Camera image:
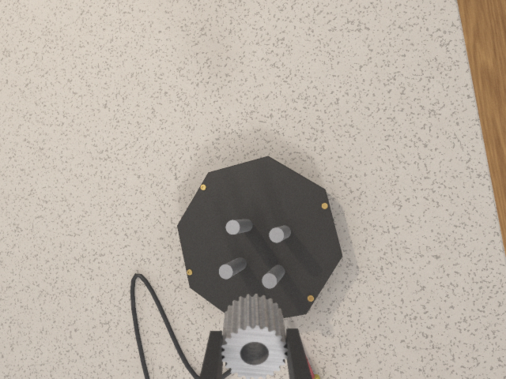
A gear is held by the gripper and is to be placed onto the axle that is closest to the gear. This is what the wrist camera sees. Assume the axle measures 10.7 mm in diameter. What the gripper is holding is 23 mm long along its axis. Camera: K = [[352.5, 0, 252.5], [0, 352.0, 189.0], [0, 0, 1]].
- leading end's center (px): (253, 319)
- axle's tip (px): (269, 280)
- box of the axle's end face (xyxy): [262, 273, 276, 288]
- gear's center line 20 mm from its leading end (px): (254, 348)
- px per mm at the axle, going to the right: 1.4
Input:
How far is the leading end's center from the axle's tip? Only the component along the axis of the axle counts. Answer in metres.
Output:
Hard to tell at this size: about 0.0610 to 0.0880 m. A closer look would settle it.
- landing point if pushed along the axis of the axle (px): (277, 288)
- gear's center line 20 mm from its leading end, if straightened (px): (243, 332)
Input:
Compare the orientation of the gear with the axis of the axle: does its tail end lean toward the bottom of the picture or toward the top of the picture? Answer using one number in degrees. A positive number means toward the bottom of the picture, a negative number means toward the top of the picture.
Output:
21
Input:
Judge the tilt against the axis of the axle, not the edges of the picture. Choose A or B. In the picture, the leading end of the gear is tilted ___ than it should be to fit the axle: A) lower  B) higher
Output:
B
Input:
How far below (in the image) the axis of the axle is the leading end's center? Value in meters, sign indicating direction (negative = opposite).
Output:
0.0049
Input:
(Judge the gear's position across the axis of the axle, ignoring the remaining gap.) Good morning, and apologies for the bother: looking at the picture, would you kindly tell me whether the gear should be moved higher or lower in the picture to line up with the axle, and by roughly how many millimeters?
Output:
Higher, by 4.9 mm
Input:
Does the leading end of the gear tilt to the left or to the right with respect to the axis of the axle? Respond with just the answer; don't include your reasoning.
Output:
left
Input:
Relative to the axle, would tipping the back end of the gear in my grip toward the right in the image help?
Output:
No
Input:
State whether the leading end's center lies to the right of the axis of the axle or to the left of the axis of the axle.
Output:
right
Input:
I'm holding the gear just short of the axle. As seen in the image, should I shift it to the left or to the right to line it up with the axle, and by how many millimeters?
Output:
To the left, 5.5 mm
